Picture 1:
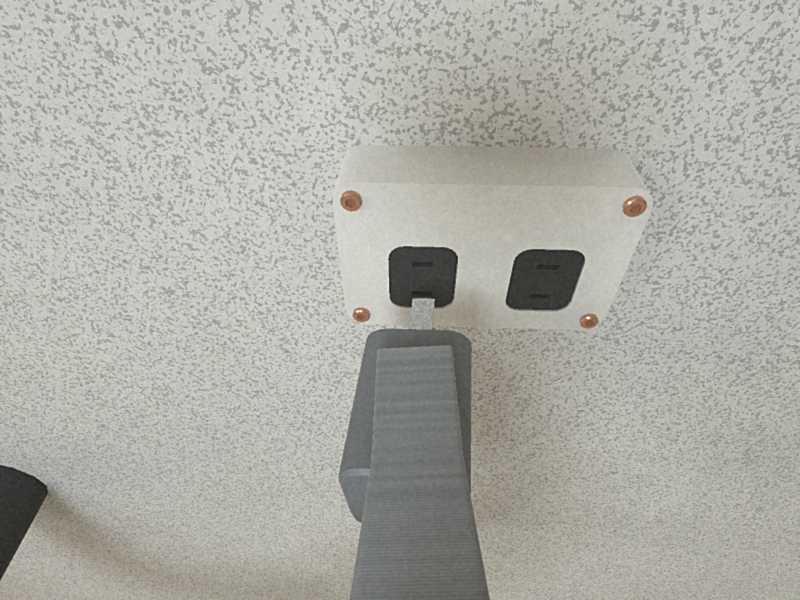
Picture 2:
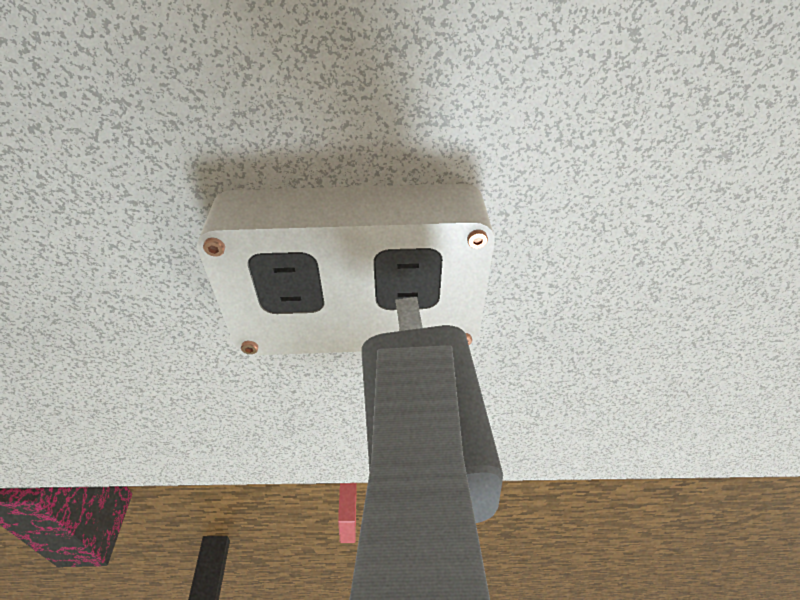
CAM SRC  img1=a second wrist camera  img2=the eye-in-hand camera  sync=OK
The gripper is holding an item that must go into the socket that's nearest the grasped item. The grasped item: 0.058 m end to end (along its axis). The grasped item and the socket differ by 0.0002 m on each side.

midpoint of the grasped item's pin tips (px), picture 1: [424, 314]
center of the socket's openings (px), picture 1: [422, 279]
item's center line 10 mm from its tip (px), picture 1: [422, 339]
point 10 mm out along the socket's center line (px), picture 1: [422, 301]
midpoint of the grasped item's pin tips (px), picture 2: [407, 313]
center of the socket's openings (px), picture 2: [407, 280]
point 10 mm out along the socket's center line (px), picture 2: [409, 303]
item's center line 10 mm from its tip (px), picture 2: [411, 339]
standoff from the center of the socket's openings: 15 mm
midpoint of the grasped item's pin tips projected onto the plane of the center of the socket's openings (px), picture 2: [405, 279]
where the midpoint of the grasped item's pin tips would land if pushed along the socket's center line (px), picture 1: [425, 280]
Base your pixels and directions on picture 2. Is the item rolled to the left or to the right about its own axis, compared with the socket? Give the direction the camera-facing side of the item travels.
left
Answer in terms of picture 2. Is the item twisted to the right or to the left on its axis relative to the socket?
left
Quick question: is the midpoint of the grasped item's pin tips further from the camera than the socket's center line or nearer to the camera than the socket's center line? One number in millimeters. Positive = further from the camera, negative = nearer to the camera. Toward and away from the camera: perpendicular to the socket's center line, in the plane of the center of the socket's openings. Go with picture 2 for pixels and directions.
-1
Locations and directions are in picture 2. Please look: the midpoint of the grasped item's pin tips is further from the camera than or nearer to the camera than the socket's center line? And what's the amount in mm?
1 mm nearer
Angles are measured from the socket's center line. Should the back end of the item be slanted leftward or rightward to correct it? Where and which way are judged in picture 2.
It should be slanted leftward.
